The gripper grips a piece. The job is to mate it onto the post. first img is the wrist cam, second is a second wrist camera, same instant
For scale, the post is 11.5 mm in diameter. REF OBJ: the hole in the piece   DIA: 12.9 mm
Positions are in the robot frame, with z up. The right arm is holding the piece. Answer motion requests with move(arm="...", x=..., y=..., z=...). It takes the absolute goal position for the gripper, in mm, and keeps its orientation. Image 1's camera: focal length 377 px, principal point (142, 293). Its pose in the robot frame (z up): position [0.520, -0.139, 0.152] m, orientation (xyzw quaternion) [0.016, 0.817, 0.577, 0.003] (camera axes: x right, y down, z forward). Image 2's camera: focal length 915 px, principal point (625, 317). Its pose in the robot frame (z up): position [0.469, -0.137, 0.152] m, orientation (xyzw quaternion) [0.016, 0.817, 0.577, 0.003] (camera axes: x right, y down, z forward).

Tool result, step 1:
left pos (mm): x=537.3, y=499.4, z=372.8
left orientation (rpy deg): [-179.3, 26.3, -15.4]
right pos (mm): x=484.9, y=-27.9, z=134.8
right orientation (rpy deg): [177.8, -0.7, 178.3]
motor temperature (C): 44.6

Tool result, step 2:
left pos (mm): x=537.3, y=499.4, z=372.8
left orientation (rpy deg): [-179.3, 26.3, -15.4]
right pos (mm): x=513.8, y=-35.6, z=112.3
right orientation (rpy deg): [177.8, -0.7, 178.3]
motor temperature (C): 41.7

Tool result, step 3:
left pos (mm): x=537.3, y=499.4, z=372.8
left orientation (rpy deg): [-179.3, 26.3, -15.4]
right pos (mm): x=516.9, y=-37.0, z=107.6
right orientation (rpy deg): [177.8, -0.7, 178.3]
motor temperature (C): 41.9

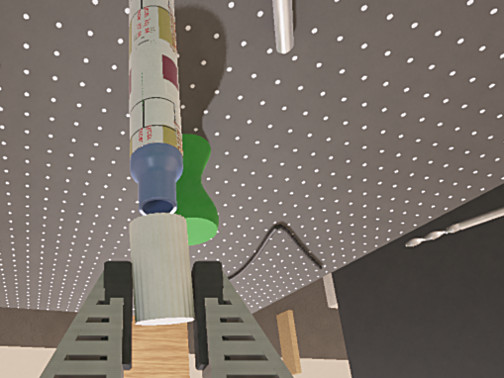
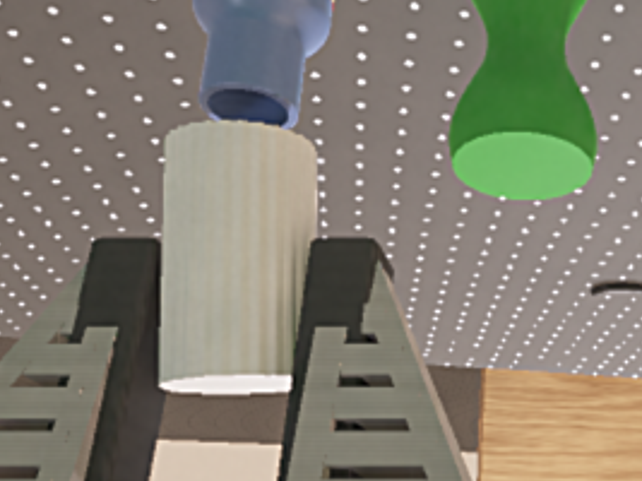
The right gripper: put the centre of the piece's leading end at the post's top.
move(arm="right", x=516.7, y=-37.1, z=102.5)
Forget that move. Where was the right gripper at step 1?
x=484.9, y=-27.9, z=134.8
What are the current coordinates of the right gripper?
x=516.9, y=-37.0, z=107.6
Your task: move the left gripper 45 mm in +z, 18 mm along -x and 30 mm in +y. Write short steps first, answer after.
Now at x=537.3, y=499.4, z=372.8
Move by x=-18.0, y=30.0, z=45.0
x: 537.3 - 18.0 = 519.3
y: 499.4 + 30.0 = 529.4
z: 372.8 + 45.0 = 417.8
Final answer: move(arm="left", x=519.3, y=529.4, z=417.8)
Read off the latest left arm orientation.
[-179.3, 26.3, -15.4]
